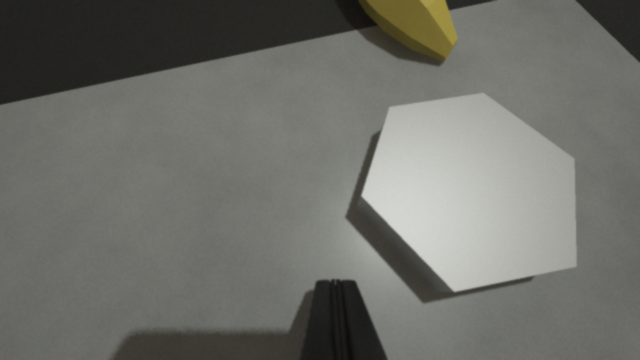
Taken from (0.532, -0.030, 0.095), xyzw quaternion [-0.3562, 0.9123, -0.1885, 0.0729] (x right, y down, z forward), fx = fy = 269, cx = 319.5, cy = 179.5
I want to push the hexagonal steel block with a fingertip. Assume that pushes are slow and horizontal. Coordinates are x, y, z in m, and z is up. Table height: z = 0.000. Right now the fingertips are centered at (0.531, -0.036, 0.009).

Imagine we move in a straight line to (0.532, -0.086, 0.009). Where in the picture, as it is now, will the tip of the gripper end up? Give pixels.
(427, 170)

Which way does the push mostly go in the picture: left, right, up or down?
up

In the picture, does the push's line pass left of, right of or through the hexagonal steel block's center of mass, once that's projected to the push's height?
Left of it

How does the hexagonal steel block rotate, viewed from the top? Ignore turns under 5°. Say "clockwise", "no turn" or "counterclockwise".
clockwise
